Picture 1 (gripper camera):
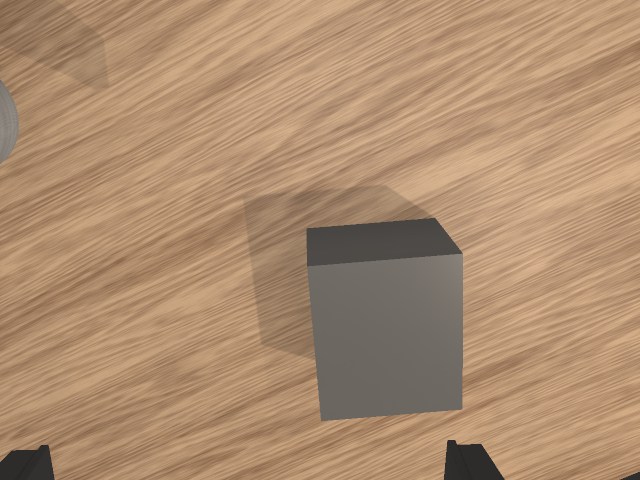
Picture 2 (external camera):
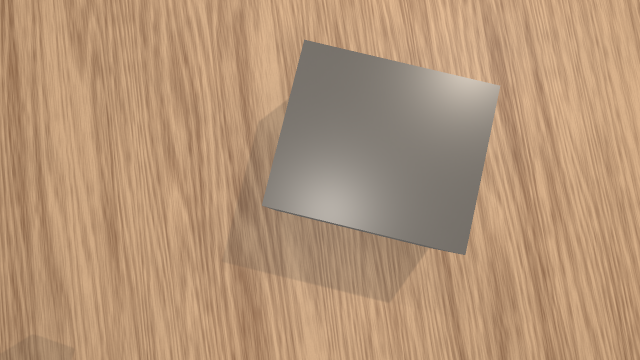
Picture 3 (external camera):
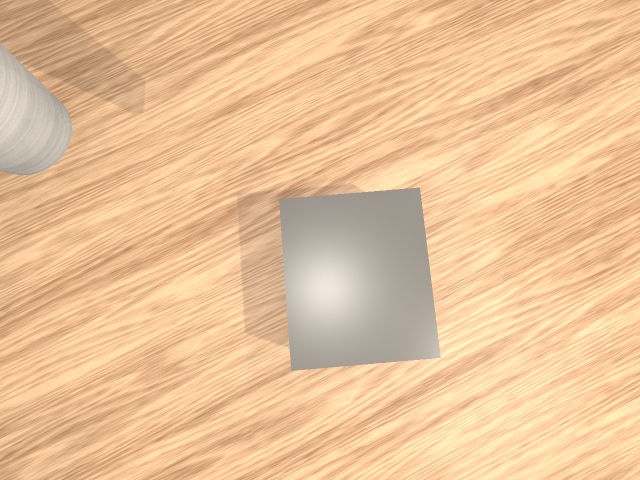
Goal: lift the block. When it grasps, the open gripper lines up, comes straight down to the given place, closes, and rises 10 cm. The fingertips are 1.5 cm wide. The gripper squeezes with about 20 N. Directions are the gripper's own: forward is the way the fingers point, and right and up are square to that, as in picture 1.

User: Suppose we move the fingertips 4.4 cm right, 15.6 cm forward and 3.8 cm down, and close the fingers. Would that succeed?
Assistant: Yes
